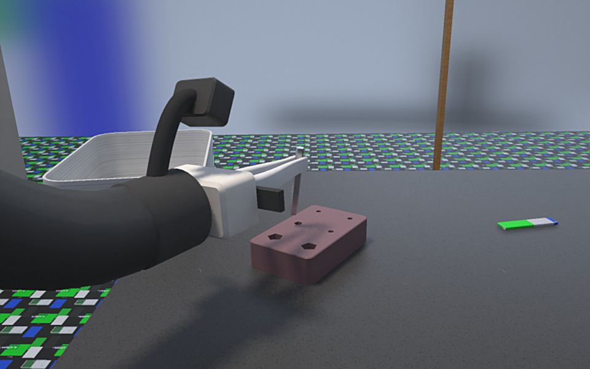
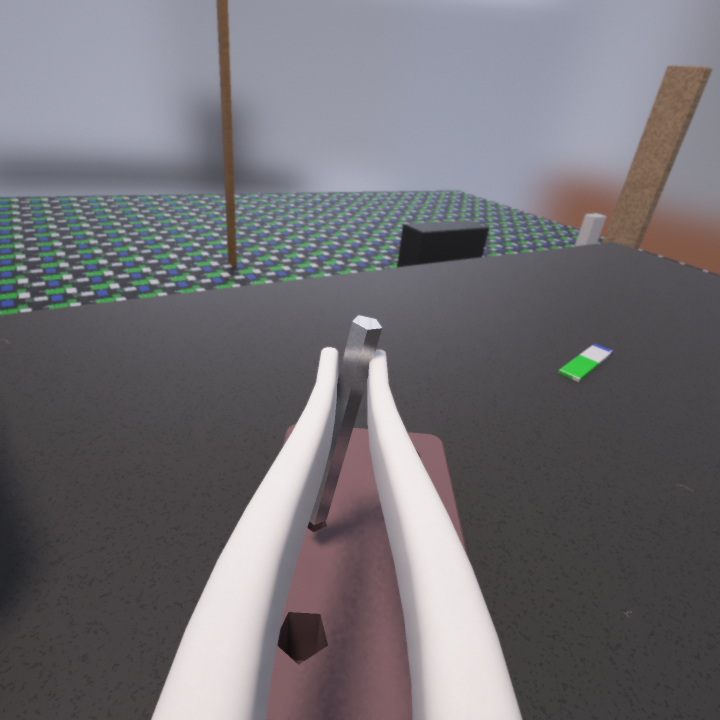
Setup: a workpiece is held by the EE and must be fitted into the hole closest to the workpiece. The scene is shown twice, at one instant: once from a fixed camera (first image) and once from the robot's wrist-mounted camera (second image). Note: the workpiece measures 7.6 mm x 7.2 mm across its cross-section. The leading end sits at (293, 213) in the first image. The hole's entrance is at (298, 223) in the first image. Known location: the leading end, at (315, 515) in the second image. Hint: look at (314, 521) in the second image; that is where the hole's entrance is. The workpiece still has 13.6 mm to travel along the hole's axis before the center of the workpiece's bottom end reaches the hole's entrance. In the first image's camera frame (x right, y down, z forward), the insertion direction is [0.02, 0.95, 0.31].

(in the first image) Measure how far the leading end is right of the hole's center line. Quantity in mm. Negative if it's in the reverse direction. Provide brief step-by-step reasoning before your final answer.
Leading end at (293, 213), hole at (298, 223)
Gap along the axis ≈ 13.6 mm
Pushed straight in, it lands at (293, 226)
Its miss has a component of 4.8 px left
Scale that way ≈ 0.97 px/mm
Offset = 4.8 / 0.97 = 4.9 mm
Answer: -4.9

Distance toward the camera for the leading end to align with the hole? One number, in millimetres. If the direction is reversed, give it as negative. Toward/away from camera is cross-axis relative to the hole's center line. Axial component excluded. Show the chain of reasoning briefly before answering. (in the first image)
The first image: leading end at (293, 213), hole at (298, 223)
The second image: leading end at (315, 515), hole at (314, 521)
Let g be the gap along the axis, d the offset away from the first image's camera, and s the offset to the right in the first image
s ≈ -4.9 mm
In the first image it looks 9.6 mm out along the axis: 0.92 g + 0.39 d = 9.6
In the second image it looks 0.0 mm across the axis (right is positive): -0.55 d + 0.84 s = 0.0
Solving: g = 13.6 mm, d = -7.5 mm
Answer: -7.5

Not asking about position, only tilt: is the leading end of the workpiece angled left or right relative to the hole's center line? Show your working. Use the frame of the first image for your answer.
Leading end at (293, 213)
50 mm back along its center line: (298, 167)
If it were straight, that would be at (292, 166)
The difference has a component of 5.6 px right
At about 1.02 px/mm, that's 5.6 / 1.02 = 5.5 mm
Its back end leans asin(5.5 / 50) = 6° that way, so its leading end points left
Answer: left

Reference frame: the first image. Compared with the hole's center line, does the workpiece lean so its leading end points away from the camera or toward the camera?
away
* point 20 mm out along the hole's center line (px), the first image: (297, 205)
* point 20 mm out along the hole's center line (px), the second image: (317, 480)
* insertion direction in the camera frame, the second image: [-0.11, 0.85, 0.51]
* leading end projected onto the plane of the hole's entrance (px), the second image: (313, 542)
